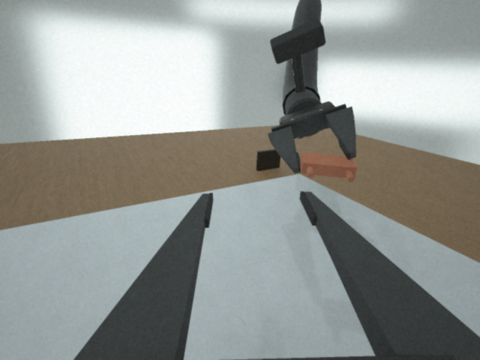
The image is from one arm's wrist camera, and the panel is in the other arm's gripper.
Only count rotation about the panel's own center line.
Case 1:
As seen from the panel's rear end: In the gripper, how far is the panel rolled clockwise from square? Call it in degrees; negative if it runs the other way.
-23
